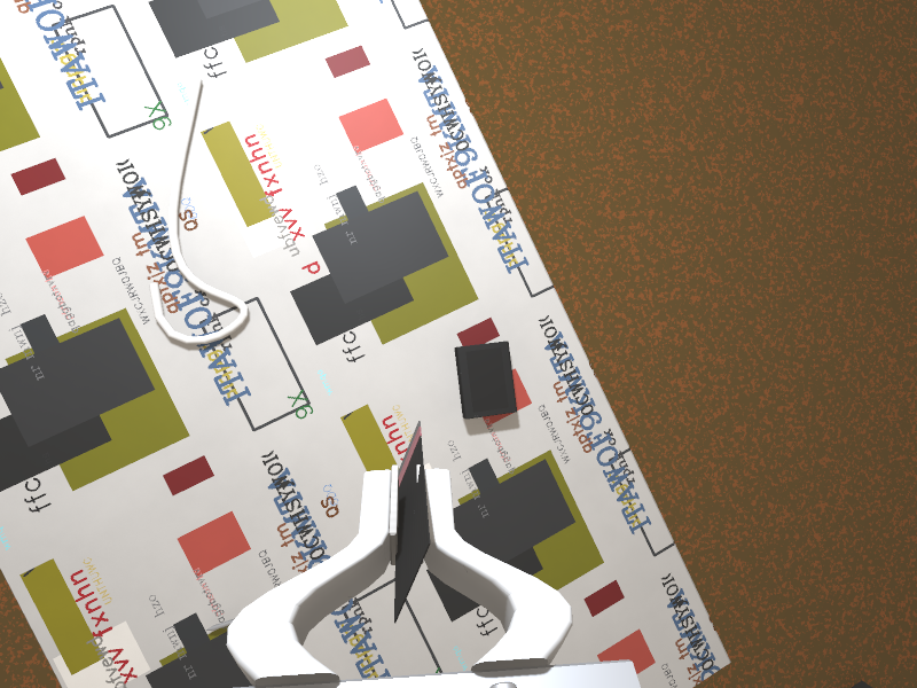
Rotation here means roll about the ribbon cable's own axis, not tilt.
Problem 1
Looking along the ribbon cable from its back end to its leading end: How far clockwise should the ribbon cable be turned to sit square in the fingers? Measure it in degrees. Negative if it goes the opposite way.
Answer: -20
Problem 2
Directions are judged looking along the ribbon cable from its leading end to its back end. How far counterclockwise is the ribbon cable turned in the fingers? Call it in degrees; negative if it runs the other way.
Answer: 20
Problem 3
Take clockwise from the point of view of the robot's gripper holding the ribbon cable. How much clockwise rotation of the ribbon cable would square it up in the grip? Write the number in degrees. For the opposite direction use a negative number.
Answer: -20
